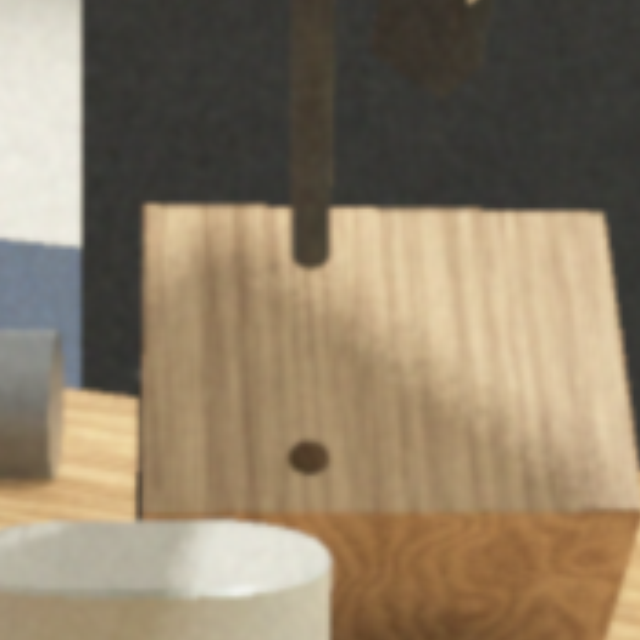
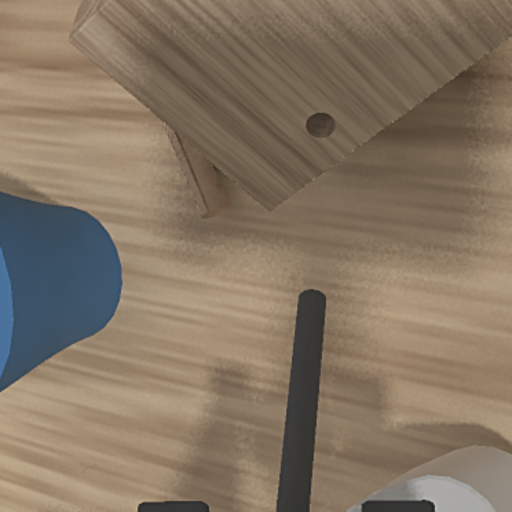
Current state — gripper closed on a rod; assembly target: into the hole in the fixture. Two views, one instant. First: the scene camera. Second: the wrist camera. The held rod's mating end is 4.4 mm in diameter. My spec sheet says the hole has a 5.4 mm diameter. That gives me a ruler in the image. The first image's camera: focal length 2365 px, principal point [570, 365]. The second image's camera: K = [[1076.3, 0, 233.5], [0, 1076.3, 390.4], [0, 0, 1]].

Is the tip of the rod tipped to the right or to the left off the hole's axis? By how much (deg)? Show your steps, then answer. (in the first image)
Tip at [310, 254]
30 mm back along its center line: [312, 65]
If it were straight, that would be at [326, 68]
The difference has a component of 14.5 px to the left
At about 9.86 px/mm, that's 14.5 / 9.86 = 1.5 mm
Its tail end leans asin(1.5 / 30) = 3° that way, so its tip points to the right
=> Right, 3 degrees
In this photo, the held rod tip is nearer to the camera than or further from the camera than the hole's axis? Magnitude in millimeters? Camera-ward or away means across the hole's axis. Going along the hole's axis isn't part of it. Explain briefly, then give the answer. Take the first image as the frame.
The first image: tip at [310, 254], hole at [308, 457]
The second image: tip at [312, 299], hole at [320, 125]
Let g be the gap along the axis, d the offset away from the first image's camera, and s the offset to the right in the first image
s ≈ -2.0 mm
In the first image it looks 22.7 mm out along the axis: 0.57 g + 0.82 d = 22.7
In the second image it looks 26.3 mm out along the axis: 0.57 g - 0.66 d - 0.5 s = 26.3
Solving: g = 42.4 mm, d = -1.8 mm
=> Nearer, 1.8 mm
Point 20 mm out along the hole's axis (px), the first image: [317, 363]
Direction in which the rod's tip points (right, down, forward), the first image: [-0.09, 0.61, 0.79]
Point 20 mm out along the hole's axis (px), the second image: [318, 195]
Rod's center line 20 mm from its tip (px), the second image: [303, 397]
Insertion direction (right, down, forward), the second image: [0.07, -0.75, 0.66]
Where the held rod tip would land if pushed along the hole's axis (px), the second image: [317, 137]
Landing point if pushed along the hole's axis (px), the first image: [292, 468]
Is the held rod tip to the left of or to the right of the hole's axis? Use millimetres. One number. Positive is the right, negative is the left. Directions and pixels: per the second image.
-0.5
